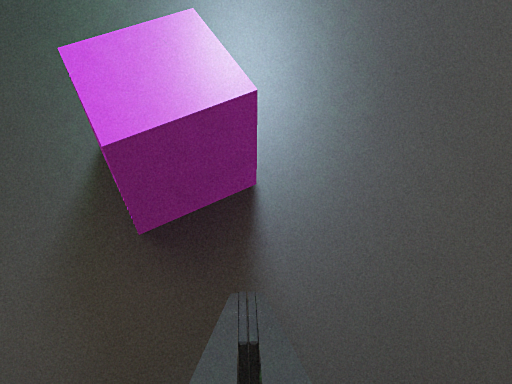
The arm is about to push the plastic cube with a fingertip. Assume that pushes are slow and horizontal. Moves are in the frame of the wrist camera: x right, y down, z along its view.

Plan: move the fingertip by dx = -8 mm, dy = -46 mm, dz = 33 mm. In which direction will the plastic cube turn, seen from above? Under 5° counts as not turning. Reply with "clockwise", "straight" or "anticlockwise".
anticlockwise

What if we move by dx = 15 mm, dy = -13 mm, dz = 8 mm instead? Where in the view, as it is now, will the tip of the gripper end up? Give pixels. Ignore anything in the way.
[296, 261]

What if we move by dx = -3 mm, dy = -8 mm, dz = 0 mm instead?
[237, 282]

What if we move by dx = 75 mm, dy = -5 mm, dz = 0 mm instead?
[504, 294]

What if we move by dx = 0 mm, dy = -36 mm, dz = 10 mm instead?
[248, 188]
